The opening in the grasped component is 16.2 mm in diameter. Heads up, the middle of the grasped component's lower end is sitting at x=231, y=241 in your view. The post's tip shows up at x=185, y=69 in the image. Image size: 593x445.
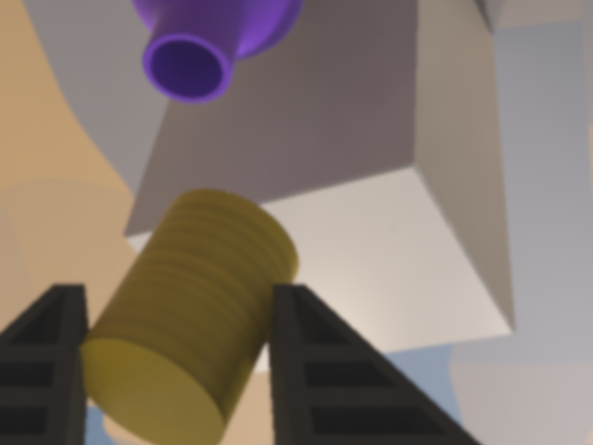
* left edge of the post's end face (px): x=142, y=57
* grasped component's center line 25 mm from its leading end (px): x=149, y=392
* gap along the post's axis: 31 mm
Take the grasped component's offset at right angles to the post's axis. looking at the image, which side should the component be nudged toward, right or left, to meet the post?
left
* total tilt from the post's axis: 13 degrees
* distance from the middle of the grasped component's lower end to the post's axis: 13 mm
